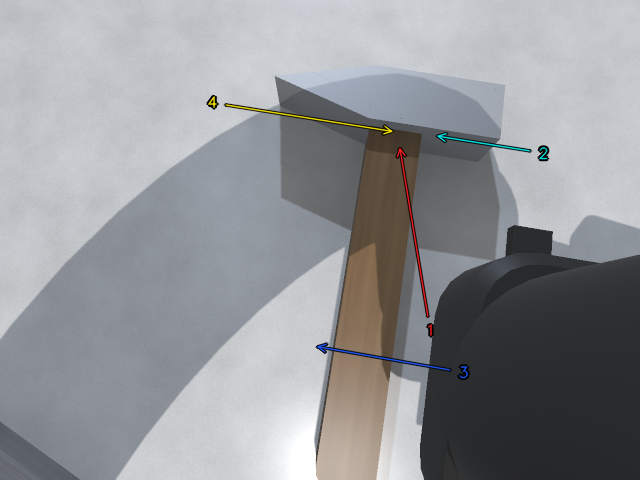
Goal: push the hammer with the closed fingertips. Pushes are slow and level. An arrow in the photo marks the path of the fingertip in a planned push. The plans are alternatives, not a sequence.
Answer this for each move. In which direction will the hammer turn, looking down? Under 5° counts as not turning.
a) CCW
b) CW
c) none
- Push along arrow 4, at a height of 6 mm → b
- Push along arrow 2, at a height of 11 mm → c
